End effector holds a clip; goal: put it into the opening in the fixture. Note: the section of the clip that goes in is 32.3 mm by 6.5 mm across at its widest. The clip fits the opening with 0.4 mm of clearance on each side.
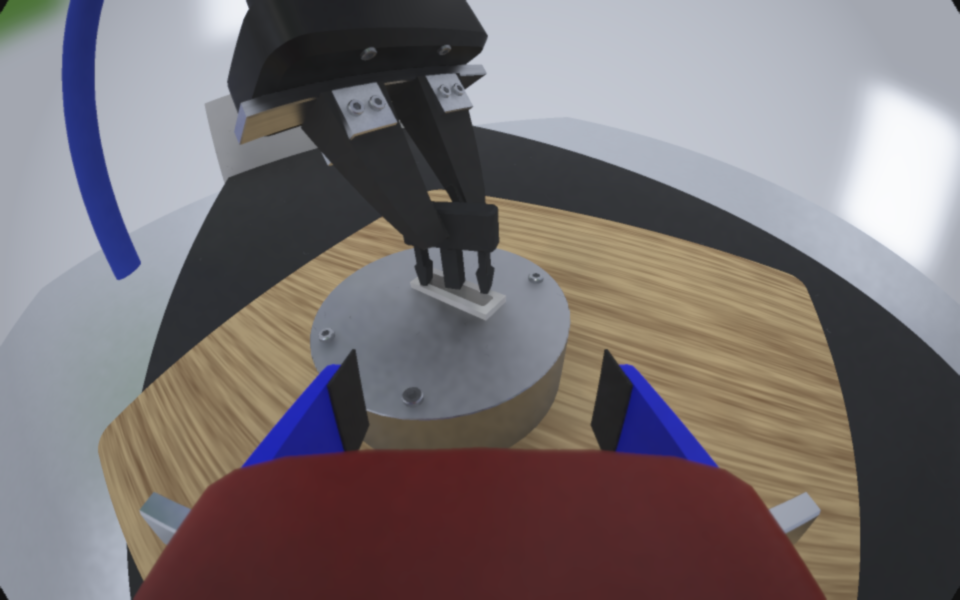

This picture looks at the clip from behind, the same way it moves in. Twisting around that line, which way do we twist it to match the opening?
Clockwise.

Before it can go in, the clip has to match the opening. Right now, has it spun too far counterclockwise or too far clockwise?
counterclockwise

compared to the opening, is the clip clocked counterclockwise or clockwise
counterclockwise

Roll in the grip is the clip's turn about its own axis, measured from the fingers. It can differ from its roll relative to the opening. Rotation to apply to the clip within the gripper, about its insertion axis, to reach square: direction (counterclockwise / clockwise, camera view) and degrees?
clockwise, 19°

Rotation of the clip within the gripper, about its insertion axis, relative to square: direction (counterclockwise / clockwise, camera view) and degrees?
counterclockwise, 19°
